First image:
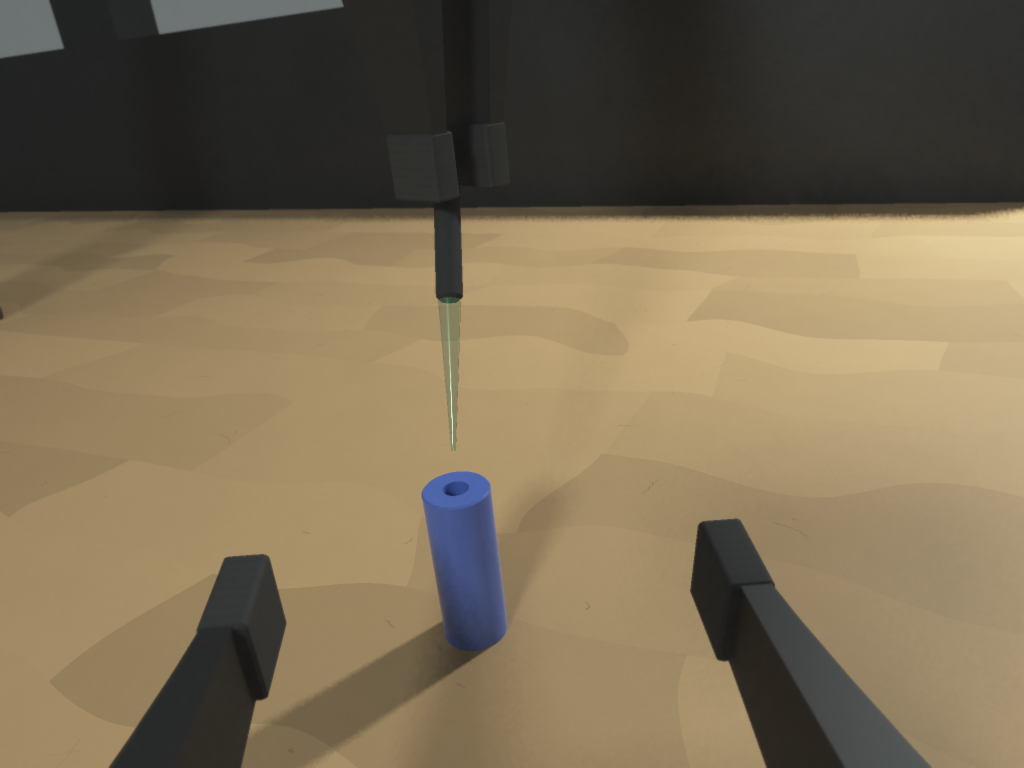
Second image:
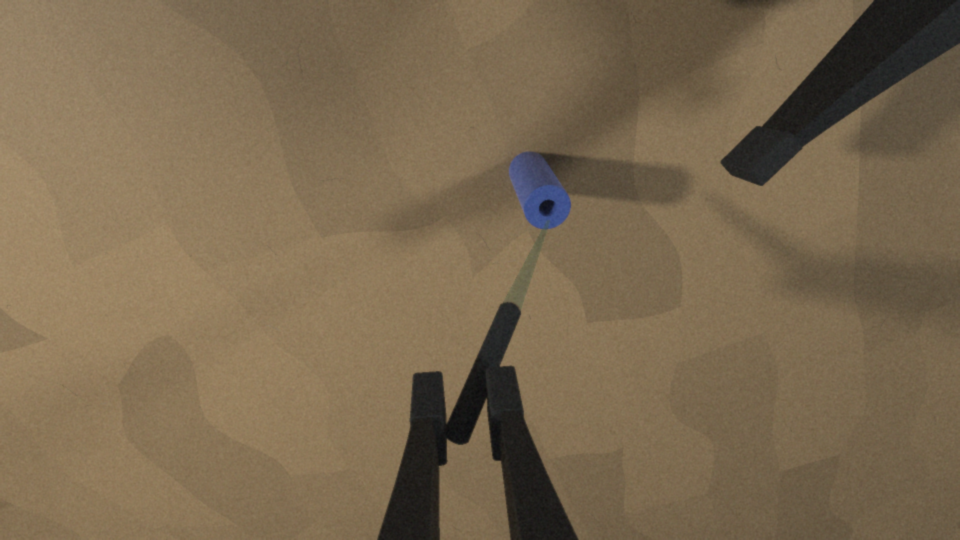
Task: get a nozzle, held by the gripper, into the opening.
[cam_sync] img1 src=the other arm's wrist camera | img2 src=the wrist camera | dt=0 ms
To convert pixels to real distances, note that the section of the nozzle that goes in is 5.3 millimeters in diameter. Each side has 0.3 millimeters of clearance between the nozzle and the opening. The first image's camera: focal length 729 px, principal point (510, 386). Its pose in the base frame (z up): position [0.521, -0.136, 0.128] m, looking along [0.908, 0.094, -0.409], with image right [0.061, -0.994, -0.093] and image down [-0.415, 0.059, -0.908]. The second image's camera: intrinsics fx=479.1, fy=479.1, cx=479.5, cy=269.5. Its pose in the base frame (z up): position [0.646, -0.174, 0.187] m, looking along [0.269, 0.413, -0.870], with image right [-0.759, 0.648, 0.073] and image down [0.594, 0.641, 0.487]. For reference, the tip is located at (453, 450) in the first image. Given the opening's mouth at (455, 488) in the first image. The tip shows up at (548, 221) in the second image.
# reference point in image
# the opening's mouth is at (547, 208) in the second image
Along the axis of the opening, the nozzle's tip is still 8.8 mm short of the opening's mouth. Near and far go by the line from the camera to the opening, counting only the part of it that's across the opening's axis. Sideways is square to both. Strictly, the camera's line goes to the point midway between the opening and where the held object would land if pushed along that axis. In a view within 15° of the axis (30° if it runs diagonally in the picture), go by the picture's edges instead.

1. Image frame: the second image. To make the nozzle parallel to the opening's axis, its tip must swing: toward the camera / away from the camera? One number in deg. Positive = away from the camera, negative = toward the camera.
8.2

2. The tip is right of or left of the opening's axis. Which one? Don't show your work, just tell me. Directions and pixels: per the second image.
left

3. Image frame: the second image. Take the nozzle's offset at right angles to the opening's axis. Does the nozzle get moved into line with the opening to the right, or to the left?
right
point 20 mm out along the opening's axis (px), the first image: (444, 409)
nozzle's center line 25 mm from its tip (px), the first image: (450, 341)
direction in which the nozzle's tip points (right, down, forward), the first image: [0.04, 0.98, -0.18]
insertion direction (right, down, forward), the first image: [0.09, 0.91, 0.41]
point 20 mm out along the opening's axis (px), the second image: (561, 233)
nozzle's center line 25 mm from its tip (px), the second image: (522, 280)
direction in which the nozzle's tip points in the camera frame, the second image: [0.37, -0.74, 0.56]
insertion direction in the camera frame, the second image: [-0.07, -0.49, 0.87]
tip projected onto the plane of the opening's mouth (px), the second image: (543, 210)
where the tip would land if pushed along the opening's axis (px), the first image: (458, 484)
